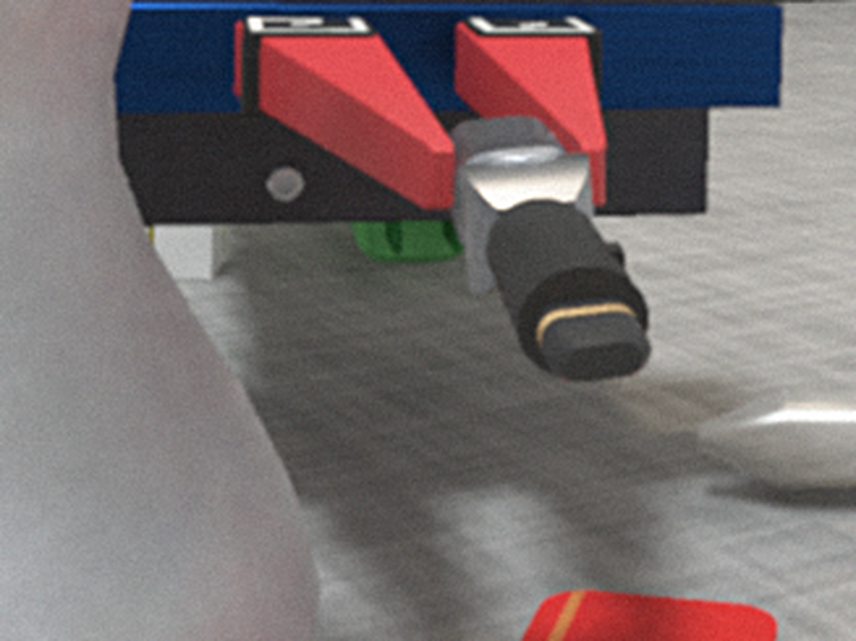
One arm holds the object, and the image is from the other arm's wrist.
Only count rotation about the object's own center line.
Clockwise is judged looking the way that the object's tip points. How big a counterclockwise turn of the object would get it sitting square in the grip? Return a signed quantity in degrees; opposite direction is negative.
5.6
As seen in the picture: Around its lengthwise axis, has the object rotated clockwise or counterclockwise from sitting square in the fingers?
counterclockwise
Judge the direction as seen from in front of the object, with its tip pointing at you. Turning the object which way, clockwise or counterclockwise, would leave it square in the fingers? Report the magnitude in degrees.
clockwise, 5.6°
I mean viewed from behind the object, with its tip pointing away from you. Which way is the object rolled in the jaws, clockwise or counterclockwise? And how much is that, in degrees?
clockwise, 5.6°
